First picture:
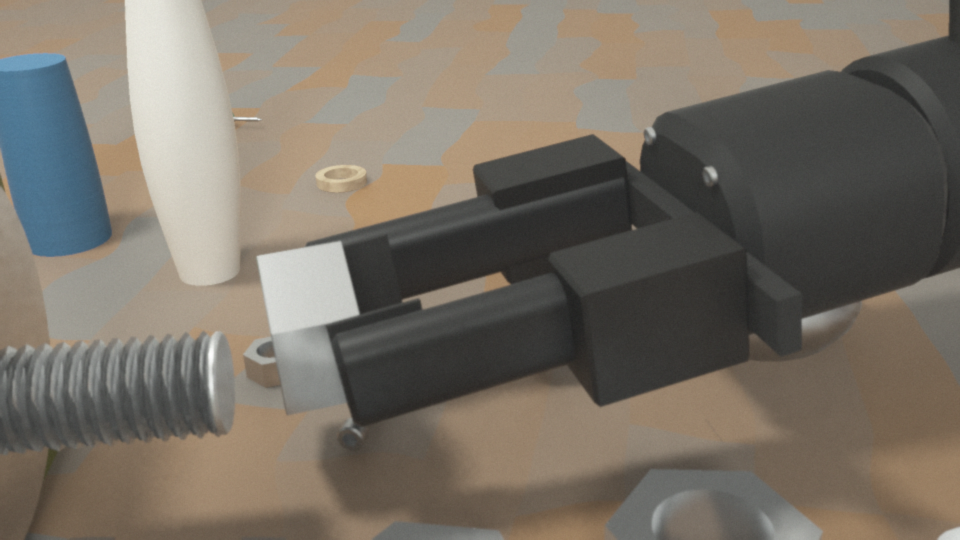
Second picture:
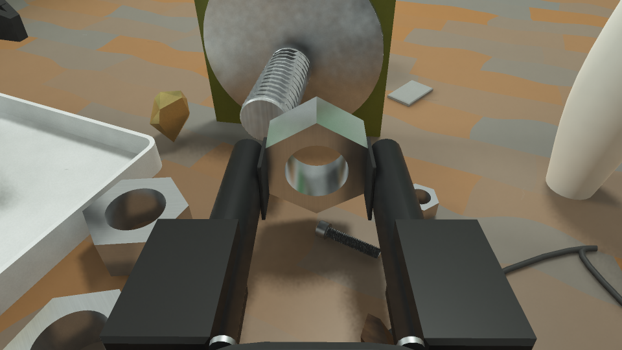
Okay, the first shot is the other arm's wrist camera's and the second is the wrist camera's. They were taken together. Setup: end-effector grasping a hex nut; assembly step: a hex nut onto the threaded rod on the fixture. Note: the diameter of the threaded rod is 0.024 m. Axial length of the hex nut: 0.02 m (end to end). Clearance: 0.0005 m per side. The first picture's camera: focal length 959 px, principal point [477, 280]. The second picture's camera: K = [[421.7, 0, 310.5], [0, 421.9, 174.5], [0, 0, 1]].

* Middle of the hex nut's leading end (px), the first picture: [271, 336]
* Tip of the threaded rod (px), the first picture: [225, 382]
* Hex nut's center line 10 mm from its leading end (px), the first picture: [311, 329]
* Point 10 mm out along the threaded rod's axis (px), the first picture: [271, 378]
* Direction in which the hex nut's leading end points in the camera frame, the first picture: [-0.96, 0.18, -0.21]
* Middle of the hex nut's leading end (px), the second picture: [316, 142]
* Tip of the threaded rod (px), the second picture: [264, 121]
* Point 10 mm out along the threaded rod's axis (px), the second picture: [258, 134]
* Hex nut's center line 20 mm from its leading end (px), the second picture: [316, 171]
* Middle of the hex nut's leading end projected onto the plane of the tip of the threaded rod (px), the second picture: [319, 132]
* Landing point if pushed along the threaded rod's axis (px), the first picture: [240, 339]

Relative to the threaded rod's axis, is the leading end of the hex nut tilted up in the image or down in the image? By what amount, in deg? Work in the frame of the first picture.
Down, 7 degrees

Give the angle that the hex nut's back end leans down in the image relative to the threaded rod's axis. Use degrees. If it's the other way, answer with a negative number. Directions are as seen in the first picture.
-7

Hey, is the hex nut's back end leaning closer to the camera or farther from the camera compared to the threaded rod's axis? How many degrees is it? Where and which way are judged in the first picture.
Farther, 8 degrees

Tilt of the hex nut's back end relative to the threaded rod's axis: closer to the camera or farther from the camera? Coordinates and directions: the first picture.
Farther

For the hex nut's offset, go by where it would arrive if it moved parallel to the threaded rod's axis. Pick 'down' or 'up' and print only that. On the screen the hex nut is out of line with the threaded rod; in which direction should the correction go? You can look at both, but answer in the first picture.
down

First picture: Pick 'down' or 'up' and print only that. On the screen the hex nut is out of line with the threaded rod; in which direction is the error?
up

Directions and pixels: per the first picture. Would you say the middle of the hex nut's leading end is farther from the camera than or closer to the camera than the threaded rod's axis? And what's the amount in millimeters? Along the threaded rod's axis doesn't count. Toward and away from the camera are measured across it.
Farther, 23 mm

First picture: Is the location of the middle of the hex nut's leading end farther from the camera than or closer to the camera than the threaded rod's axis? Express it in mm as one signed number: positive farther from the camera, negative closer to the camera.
23

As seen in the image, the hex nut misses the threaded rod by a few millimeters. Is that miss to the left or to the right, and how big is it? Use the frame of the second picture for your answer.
To the right, 24 mm

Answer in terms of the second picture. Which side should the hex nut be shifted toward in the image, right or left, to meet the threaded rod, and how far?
Left, 24 mm
